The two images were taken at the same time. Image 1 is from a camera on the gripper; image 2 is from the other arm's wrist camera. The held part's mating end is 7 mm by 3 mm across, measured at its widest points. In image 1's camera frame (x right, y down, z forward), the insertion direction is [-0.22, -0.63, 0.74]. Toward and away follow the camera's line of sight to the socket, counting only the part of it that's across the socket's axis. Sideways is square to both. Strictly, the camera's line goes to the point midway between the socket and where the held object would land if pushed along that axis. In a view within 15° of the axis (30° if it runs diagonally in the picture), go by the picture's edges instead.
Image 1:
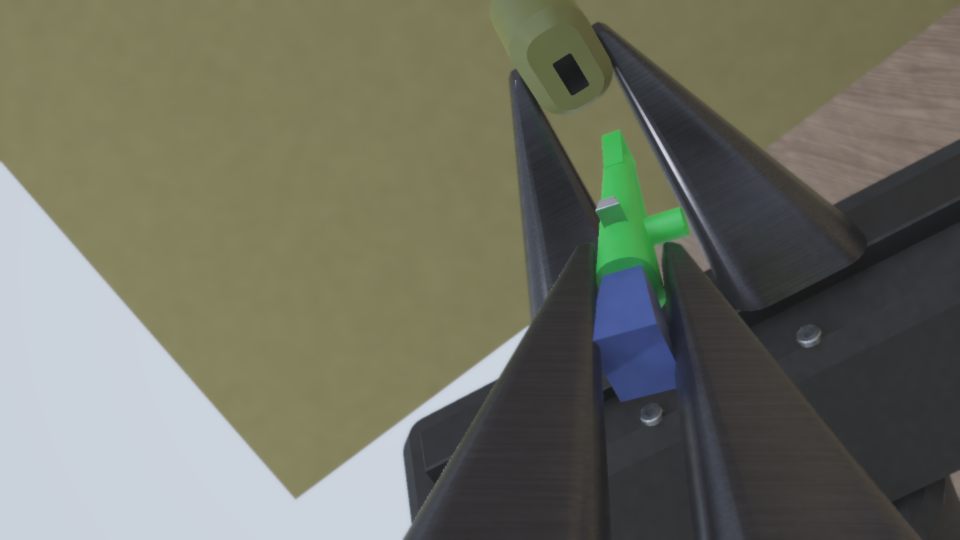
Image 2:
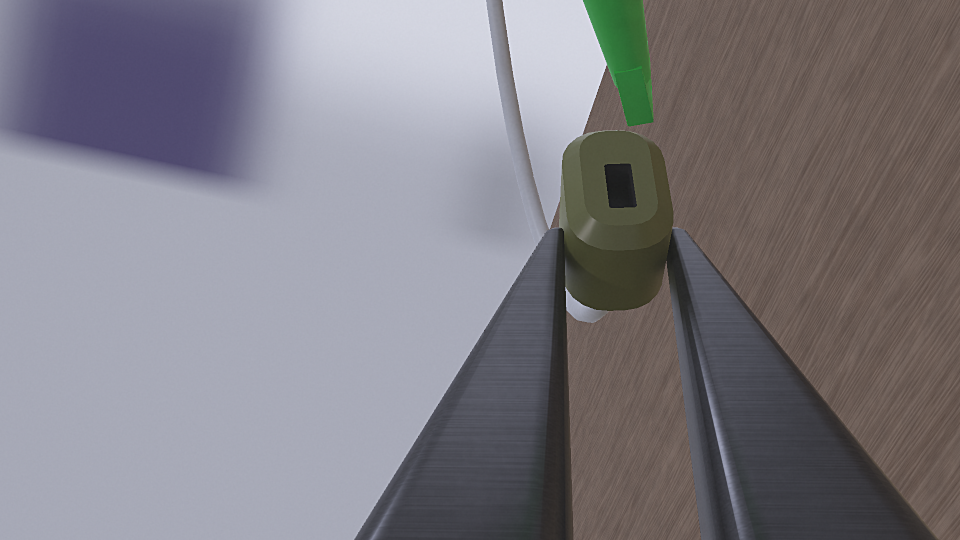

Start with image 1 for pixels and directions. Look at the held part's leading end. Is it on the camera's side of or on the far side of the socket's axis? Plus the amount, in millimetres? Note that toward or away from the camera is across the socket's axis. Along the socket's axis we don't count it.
far side, 3.7 mm
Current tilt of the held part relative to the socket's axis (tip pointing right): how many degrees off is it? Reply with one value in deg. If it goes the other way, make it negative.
15
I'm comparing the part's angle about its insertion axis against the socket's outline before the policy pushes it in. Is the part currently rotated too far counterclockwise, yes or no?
No.
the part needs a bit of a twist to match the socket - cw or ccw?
ccw
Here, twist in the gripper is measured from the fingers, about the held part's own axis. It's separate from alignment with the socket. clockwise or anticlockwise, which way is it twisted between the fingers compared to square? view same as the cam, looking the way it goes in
anticlockwise
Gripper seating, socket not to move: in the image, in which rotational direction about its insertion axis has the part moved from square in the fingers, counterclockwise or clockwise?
Counterclockwise
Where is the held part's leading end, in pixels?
[618, 148]
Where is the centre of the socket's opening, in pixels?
[571, 74]
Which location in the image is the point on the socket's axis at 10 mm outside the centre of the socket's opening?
[589, 106]
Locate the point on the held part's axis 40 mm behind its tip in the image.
[635, 341]
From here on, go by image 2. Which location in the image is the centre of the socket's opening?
[620, 185]
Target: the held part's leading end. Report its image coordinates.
[640, 104]
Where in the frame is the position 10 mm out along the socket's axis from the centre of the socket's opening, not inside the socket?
[626, 131]
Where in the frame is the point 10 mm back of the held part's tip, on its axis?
[623, 35]
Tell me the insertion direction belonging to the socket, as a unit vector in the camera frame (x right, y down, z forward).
[0.03, 0.59, 0.81]
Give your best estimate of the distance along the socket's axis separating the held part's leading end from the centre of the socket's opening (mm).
18.2 mm
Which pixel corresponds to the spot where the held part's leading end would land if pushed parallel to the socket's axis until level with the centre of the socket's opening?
[627, 206]
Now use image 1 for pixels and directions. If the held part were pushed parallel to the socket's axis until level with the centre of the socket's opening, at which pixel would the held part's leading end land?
[583, 88]
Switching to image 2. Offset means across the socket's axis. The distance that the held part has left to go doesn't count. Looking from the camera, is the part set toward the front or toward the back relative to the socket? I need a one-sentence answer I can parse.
It is set toward the front.
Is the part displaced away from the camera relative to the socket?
No
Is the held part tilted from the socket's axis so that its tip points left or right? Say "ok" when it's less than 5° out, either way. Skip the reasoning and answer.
right
